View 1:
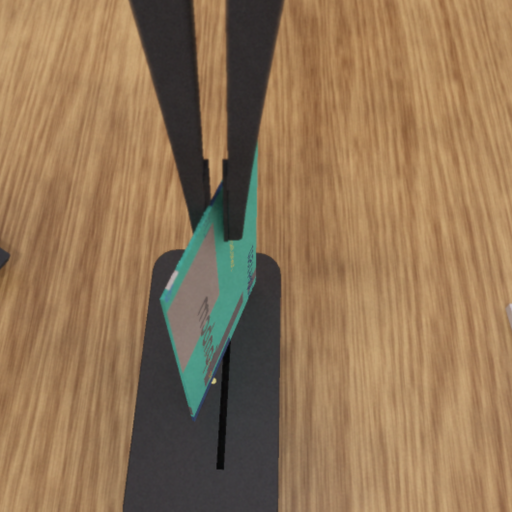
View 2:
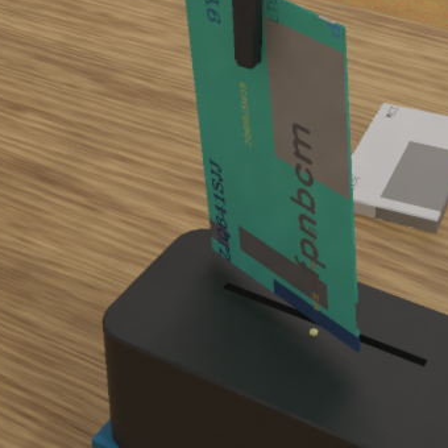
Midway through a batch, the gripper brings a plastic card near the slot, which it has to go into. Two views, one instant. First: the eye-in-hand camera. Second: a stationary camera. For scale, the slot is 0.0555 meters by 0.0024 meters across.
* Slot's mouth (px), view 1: (225, 381)
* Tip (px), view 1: (226, 346)
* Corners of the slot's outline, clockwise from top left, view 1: (226, 304), (232, 304), (223, 469), (216, 469)
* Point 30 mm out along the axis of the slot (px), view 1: (223, 353)
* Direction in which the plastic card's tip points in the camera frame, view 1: [0.02, 0.55, 0.83]
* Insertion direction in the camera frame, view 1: [0.01, 0.50, 0.87]
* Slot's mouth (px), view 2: (321, 322)
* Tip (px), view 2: (281, 297)
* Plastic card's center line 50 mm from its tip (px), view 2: (268, 127)
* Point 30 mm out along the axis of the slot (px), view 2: (323, 224)
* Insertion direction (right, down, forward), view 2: [0.00, 0.90, 0.44]
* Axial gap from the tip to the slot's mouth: 3.4 mm
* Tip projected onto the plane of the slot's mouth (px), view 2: (281, 307)
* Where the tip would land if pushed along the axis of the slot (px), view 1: (226, 349)
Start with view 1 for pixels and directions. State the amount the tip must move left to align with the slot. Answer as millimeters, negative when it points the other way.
+1.0
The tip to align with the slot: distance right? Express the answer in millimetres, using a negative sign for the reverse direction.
-1.0
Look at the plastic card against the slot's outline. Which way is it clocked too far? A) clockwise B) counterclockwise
A
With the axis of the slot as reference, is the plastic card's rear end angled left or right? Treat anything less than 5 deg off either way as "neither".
neither
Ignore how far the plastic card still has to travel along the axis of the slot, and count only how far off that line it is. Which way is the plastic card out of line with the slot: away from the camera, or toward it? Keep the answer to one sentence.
It is out of line away from the camera.
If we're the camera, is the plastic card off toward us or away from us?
away from us
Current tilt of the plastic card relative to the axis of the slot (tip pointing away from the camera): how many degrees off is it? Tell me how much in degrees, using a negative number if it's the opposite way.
-4
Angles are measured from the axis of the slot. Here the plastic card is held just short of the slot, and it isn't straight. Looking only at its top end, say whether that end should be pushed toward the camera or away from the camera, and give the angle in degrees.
Toward the camera, 4°
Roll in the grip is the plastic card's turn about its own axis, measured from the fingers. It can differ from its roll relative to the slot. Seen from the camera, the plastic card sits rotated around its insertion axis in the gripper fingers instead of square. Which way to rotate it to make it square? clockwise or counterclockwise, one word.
counterclockwise
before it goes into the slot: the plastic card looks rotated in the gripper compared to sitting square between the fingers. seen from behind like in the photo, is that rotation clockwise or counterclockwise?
clockwise
